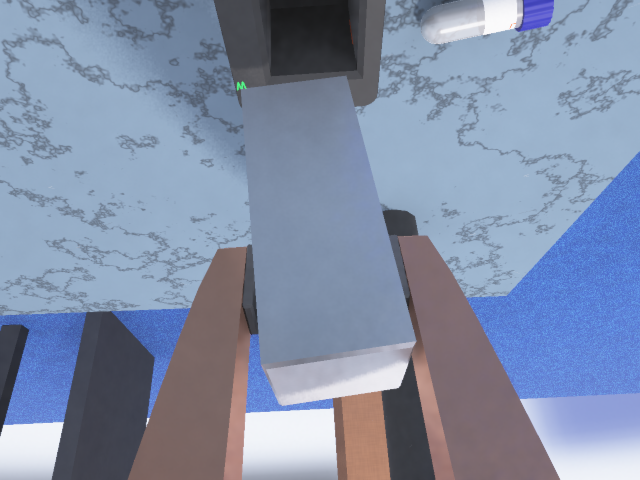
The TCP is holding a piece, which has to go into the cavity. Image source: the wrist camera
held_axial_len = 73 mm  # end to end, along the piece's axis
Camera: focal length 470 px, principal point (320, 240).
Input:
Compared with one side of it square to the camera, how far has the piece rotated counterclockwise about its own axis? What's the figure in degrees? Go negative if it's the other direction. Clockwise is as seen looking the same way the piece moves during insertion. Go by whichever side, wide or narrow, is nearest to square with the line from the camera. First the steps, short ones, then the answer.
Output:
Across its leading end, its midline runs from (252, 126) to (343, 114)
Square to the camera, that would run from (252, 127) to (343, 113)
So it's rolled about 2° clockwise
So: -2
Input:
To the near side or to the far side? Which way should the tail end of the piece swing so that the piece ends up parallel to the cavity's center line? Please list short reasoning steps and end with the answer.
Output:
Leading end at (297, 120)
50 mm back along its center line: (323, 275)
If it were straight, that would be at (304, 282)
The difference has a component of 4.3 px to the near side
At about 1.93 px/mm, that's 4.3 / 1.93 = 2.2 mm
Its tail end leans asin(2.2 / 50) = 3° that way, so its leading end points to the far side
So: Far side
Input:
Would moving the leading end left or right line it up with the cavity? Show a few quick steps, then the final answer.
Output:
Leading end at (297, 120), cavity at (311, 39)
Gap along the axis ≈ 33.8 mm
Pushed straight in, it lands at (294, 42)
Its miss has a component of 17.5 px left
Scale that way ≈ 3.17 px/mm
Offset = 17.5 / 3.17 = 5.5 mm
So: Right
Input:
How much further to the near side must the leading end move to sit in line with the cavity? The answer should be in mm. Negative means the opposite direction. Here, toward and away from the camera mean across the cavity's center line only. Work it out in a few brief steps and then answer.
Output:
Leading end at (297, 120), cavity at (311, 39)
Gap along the axis ≈ 33.8 mm
Pushed straight in, it lands at (294, 42)
Its miss has a component of 1.7 px to the far side
Scale that way ≈ 2.76 px/mm
Offset = 1.7 / 2.76 = 0.6 mm
So: +0.6
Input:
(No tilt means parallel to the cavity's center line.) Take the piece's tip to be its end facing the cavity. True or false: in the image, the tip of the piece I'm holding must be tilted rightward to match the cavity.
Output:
True
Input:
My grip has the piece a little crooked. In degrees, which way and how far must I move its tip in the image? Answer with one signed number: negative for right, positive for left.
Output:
-5°
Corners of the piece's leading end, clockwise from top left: (243, 89), (343, 76), (343, 146), (259, 158)
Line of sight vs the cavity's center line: 37°
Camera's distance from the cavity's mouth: 16.1 cm
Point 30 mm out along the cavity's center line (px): (316, 108)
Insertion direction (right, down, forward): [-0.05, -0.86, 0.50]
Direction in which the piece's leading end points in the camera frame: [-0.14, -0.83, 0.54]
